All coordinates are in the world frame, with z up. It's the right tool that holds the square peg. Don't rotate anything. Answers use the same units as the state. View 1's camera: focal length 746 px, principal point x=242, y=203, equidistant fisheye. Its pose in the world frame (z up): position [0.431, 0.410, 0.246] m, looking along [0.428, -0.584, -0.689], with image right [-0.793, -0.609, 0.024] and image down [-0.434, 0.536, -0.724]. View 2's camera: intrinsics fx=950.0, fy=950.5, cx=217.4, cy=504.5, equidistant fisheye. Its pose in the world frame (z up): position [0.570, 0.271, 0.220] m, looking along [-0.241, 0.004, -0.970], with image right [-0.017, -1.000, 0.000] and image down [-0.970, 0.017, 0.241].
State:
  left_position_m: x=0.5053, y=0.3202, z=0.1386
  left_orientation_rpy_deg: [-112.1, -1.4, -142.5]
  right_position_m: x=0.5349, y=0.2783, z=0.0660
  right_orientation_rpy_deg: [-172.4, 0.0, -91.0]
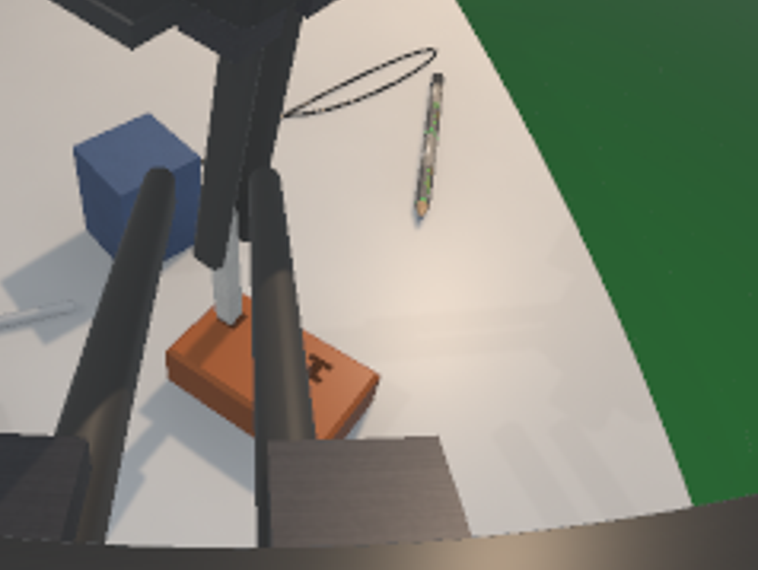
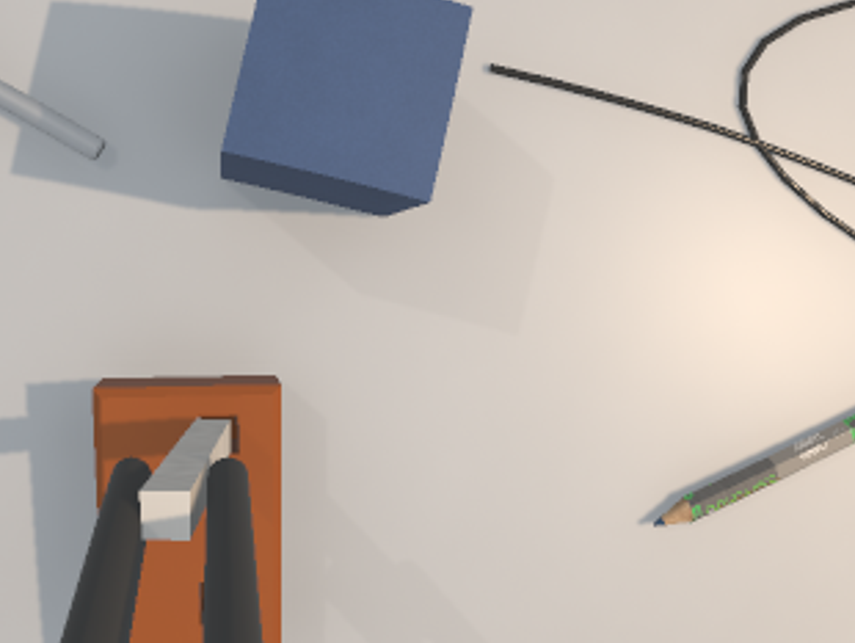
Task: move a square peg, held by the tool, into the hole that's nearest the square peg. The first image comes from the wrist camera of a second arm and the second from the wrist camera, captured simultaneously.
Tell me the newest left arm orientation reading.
[-112.1, -1.4, -142.5]

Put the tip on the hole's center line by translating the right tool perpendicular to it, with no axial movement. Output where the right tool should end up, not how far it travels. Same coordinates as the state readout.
x=0.5345, y=0.2771, z=0.0660
